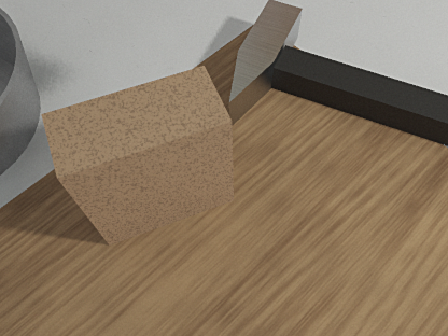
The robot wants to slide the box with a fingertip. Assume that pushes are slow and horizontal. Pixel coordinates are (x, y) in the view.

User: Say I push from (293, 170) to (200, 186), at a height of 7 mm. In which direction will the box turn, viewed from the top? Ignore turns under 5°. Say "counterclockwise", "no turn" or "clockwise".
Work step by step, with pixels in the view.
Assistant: In the view, it goes mostly left.
The center of mass is at (152, 164). Projected to the push's height, it's at (162, 192).
The push's line passes through the center of mass.
Pushing left, through the center of mass, slides it with almost no turn.
Answer: no turn
